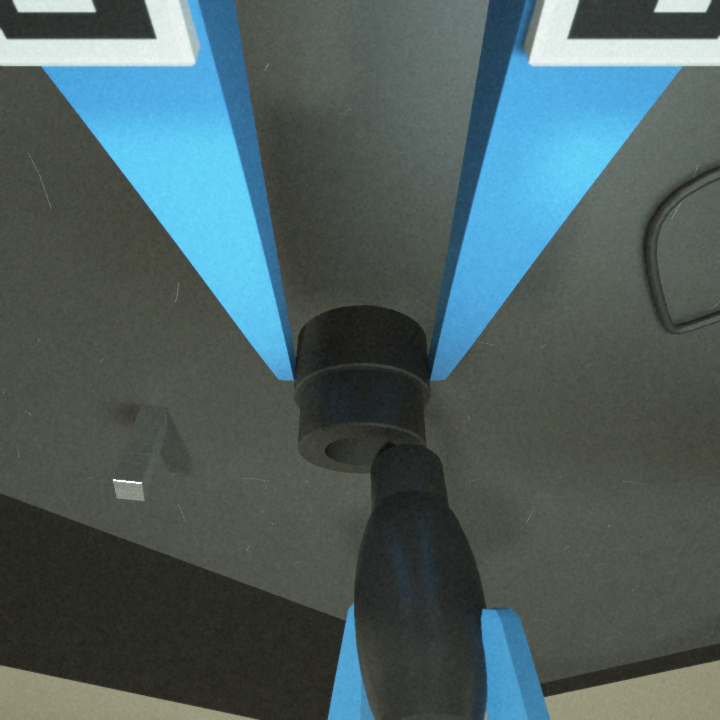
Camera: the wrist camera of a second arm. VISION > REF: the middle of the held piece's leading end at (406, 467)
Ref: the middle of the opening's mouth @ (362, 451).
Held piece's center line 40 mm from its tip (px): (428, 710)
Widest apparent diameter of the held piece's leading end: 68 px
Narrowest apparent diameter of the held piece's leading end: 45 px
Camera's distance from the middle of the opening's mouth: 10.1 cm
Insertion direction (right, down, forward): [0.00, -0.85, 0.52]
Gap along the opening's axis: 2.3 mm
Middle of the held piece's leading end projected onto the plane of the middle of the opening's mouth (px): (405, 455)
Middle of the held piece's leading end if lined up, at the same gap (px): (361, 463)
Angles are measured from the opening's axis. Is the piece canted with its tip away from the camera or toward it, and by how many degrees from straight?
Tip away from the camera, 20°
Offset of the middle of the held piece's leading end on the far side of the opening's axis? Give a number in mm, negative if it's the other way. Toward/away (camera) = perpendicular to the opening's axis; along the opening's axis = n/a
2.4
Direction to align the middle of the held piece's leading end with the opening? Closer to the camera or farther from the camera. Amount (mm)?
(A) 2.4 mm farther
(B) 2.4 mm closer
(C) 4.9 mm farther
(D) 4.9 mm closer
B
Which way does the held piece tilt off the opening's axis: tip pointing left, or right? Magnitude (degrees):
Left, 1°
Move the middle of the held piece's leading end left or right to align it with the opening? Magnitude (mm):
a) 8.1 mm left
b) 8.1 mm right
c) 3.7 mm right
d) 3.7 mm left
a
